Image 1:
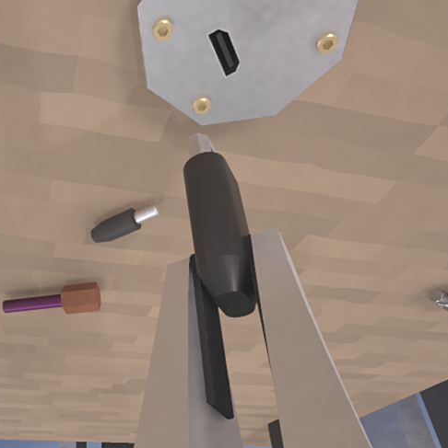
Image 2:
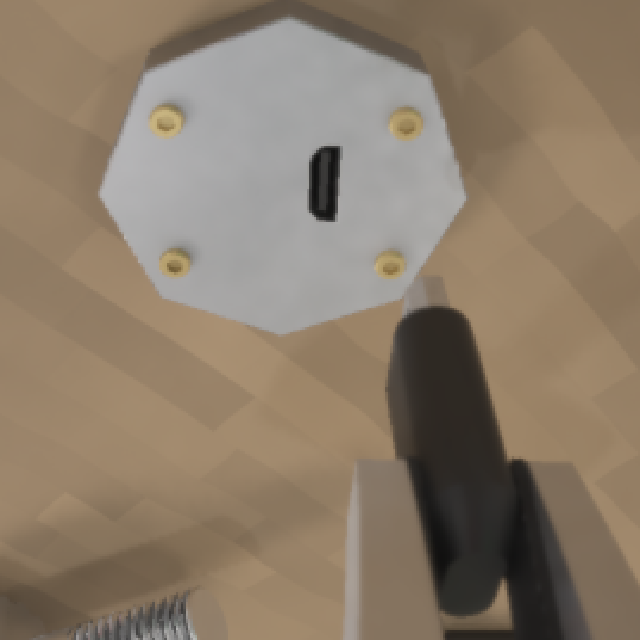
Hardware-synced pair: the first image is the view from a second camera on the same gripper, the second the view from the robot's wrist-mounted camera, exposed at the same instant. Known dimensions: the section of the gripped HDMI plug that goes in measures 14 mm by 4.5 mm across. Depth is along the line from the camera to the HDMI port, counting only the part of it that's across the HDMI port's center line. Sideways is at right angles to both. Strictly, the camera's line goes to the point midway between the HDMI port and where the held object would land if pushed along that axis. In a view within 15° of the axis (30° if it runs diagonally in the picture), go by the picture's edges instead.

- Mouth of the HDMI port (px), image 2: [324, 184]

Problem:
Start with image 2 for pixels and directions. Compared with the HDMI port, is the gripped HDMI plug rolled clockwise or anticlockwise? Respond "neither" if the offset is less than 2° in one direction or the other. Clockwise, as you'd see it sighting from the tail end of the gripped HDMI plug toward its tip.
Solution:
neither
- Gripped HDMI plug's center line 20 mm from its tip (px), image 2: [440, 420]
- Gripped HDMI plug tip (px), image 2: [418, 317]
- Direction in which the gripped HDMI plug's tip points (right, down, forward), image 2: [0.00, -0.78, 0.62]
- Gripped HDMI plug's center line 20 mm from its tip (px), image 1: [217, 212]
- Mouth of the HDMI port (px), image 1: [225, 52]
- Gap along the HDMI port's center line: 35.4 mm

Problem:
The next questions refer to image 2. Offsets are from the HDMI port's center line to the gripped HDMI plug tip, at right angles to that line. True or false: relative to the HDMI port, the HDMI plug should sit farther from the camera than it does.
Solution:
False
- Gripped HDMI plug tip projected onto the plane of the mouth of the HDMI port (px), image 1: [190, 69]
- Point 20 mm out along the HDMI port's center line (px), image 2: [332, 249]
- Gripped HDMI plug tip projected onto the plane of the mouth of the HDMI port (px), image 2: [387, 188]
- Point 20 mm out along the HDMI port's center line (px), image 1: [237, 95]
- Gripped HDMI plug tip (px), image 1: [206, 152]

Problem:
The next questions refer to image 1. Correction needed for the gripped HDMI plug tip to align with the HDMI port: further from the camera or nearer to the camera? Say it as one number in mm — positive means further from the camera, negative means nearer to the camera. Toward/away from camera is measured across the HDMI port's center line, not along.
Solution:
-1.4

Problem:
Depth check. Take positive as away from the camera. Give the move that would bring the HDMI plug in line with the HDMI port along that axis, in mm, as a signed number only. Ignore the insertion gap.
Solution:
-1.4
